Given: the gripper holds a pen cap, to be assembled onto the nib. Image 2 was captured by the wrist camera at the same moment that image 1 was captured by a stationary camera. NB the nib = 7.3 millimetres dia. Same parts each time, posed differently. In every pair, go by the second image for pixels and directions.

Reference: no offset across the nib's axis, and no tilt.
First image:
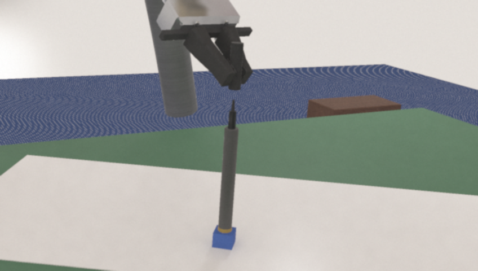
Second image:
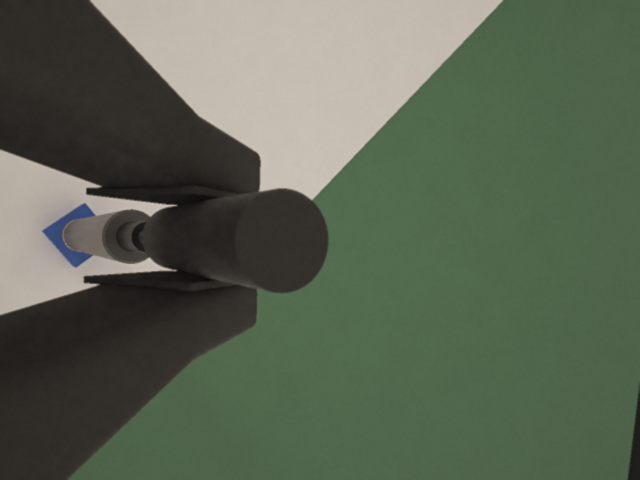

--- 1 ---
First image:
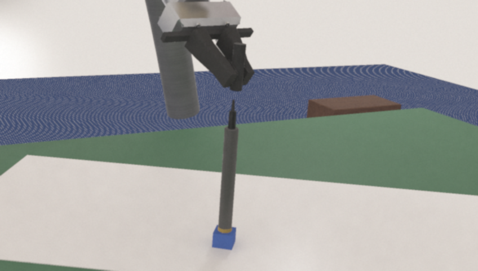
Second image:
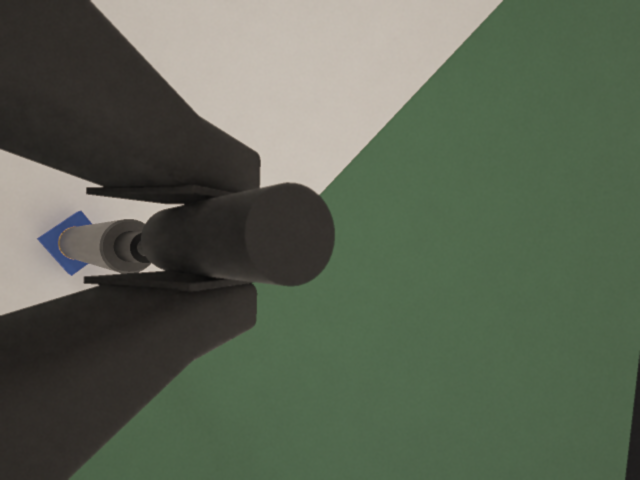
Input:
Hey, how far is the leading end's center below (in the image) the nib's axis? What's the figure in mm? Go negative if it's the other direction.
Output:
-2
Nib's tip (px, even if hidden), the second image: (159, 248)
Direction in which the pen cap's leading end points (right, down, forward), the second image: [-0.56, 0.01, 0.83]

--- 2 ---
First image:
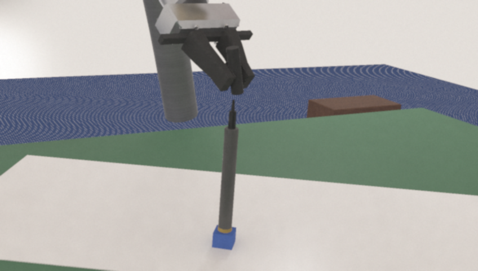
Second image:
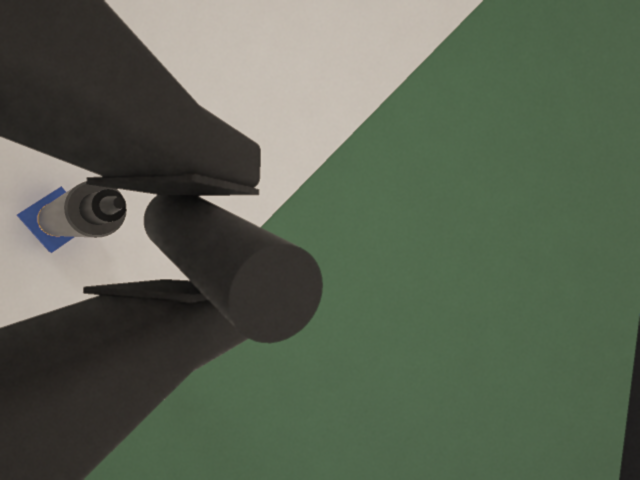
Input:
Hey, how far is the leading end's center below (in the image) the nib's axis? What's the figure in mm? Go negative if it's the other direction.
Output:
3
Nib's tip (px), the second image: (119, 202)
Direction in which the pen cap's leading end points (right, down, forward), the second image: [-0.51, -0.23, 0.83]

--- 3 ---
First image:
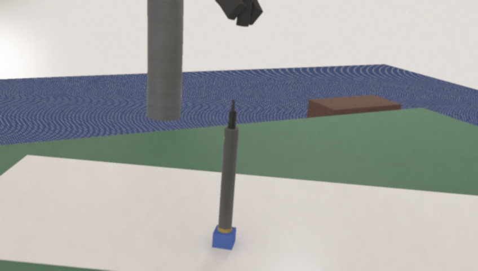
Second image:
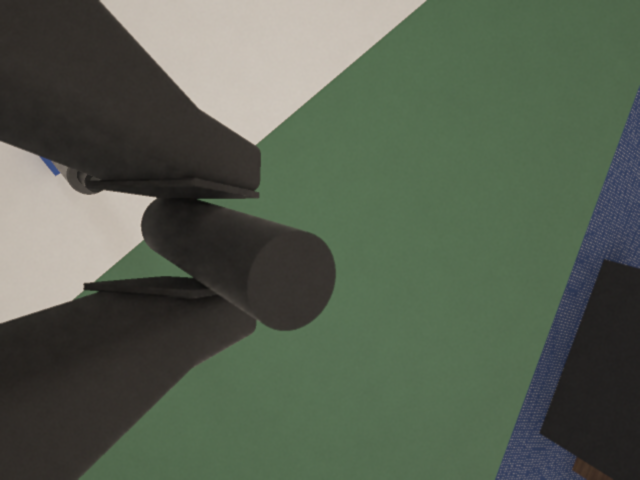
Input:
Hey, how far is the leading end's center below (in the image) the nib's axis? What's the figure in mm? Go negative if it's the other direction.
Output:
-3
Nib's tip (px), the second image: (102, 186)
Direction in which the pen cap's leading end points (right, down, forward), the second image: [-0.56, -0.17, 0.81]
